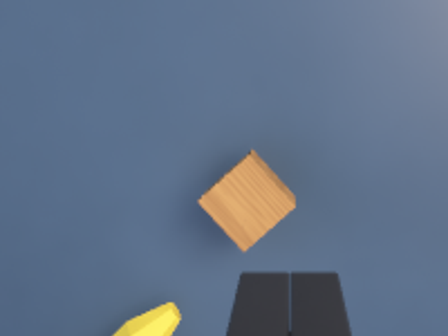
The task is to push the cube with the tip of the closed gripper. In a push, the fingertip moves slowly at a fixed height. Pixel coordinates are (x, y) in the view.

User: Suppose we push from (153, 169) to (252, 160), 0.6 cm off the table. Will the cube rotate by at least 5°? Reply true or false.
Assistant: true
